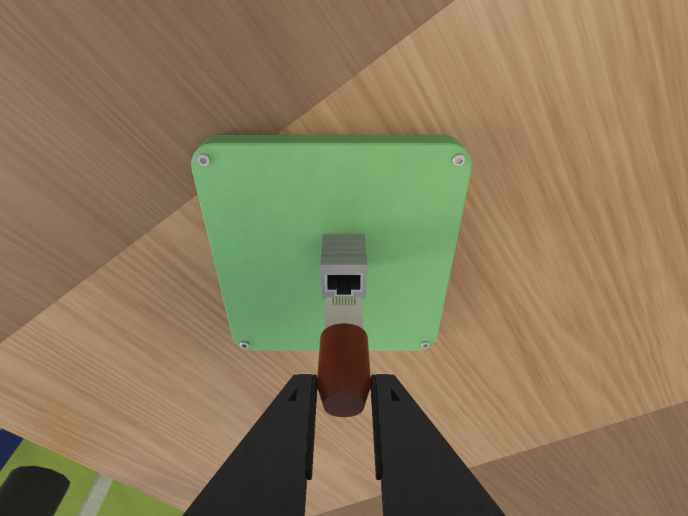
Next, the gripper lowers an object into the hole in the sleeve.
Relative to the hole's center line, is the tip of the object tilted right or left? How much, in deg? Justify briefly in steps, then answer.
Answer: Tip at (344, 304)
30 mm back along its center line: (343, 381)
If it were straight, that would be at (344, 381)
The difference has a component of 0.2 px left
At about 3.75 px/mm, that's 0.2 / 3.75 = 0.1 mm
Its tail end leans asin(0.1 / 30) = 0° that way
Final answer: 0 degrees
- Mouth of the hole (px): (343, 282)
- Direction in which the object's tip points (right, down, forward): [0.00, -0.57, 0.82]
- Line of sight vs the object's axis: 43 degrees
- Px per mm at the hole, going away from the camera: 2.2
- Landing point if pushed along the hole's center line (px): (344, 282)
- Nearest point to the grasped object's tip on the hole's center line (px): (343, 304)
